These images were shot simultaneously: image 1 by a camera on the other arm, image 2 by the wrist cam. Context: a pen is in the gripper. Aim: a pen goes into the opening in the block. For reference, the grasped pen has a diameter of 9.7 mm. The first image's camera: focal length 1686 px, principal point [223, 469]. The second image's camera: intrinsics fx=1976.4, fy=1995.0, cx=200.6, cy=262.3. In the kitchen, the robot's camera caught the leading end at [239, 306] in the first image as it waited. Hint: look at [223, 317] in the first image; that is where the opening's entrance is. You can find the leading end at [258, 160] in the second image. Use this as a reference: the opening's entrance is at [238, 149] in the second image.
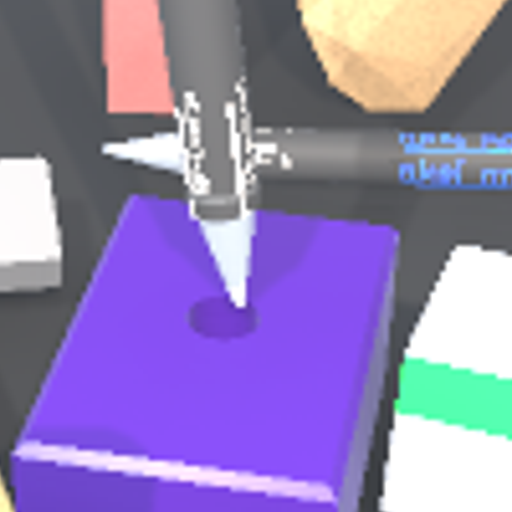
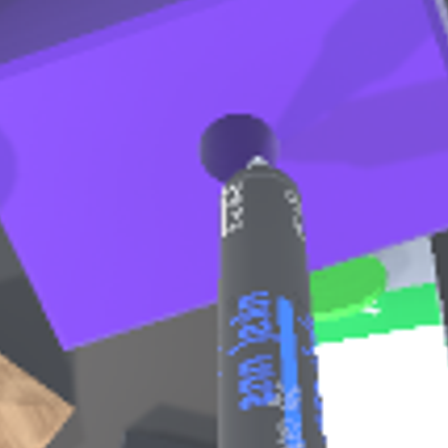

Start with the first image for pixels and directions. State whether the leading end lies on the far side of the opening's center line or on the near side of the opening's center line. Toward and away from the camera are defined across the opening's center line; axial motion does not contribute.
far side
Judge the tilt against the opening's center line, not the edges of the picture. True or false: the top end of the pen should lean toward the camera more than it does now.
True
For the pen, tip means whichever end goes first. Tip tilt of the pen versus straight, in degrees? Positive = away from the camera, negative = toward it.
-4.6°
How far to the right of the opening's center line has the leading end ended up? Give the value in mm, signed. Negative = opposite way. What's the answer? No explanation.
2
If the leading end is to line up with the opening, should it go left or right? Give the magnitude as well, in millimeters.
2 mm left
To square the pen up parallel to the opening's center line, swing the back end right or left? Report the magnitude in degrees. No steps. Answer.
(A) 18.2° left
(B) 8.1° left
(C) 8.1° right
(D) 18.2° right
C
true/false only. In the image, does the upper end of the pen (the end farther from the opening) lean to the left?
true
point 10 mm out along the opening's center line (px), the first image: [224, 257]
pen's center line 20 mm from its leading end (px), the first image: [221, 176]
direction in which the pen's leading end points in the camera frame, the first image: [0.13, 0.80, 0.59]
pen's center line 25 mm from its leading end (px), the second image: [261, 231]
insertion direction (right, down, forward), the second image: [0.01, -0.52, 0.86]
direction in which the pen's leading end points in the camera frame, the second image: [0.01, -0.37, 0.93]
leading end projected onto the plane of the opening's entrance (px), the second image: [258, 157]
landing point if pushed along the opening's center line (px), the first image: [239, 311]
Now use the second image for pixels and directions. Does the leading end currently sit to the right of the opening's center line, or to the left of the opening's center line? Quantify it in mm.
2 mm right
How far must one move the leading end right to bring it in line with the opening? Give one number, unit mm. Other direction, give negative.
-2
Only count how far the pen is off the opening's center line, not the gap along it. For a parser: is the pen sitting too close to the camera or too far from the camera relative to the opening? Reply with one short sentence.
It is too far from the camera.
